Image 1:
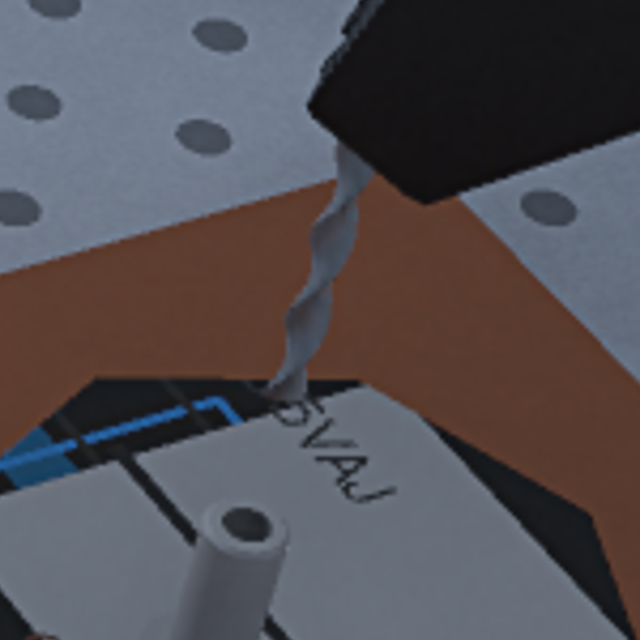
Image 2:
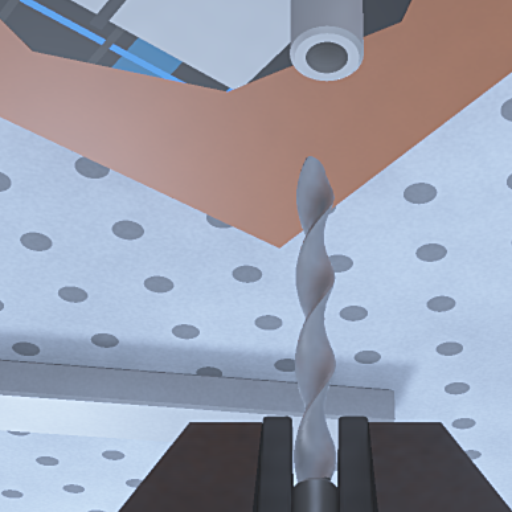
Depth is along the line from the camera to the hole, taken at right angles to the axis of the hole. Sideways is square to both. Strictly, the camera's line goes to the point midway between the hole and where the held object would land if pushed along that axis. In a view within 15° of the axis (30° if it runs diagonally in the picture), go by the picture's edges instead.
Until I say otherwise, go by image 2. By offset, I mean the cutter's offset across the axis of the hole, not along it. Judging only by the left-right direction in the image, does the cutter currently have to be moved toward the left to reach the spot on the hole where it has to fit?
No

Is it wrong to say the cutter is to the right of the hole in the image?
Yes
